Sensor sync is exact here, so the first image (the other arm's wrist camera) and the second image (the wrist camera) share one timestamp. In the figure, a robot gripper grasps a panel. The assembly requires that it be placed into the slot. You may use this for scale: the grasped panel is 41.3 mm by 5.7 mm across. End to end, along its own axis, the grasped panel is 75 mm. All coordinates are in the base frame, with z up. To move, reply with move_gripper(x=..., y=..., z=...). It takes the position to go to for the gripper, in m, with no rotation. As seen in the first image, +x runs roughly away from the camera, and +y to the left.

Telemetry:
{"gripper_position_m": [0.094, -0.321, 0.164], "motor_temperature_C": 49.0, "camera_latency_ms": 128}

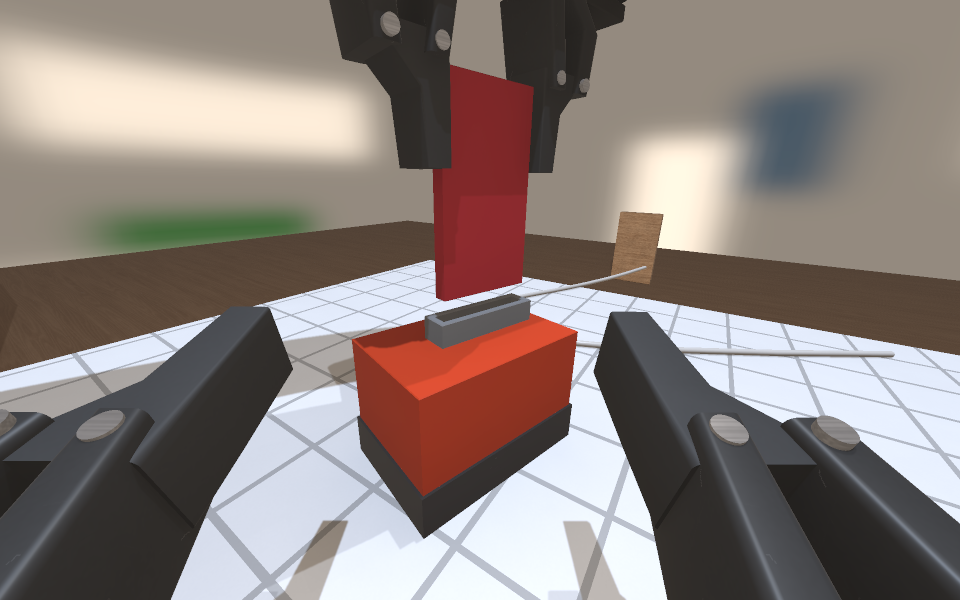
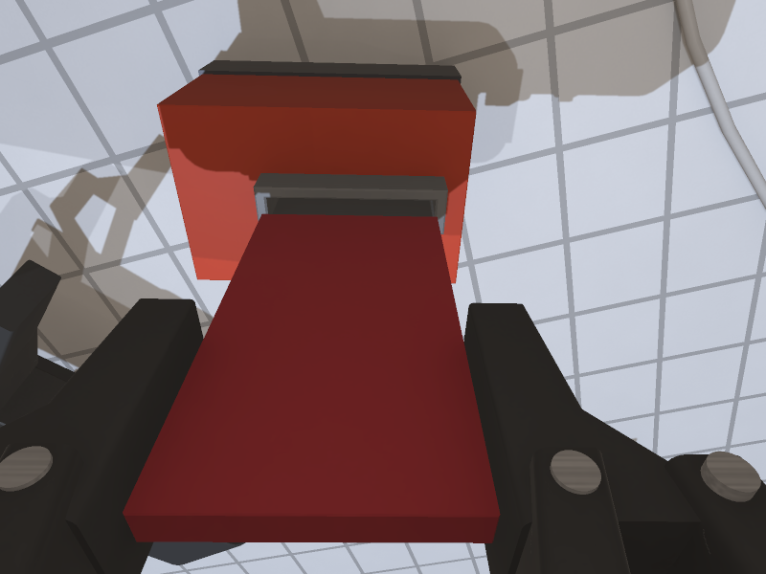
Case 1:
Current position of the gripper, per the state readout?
[0.094, -0.321, 0.164]

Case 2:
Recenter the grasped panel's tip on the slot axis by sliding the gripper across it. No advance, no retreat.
move_gripper(x=0.094, y=-0.321, z=0.164)
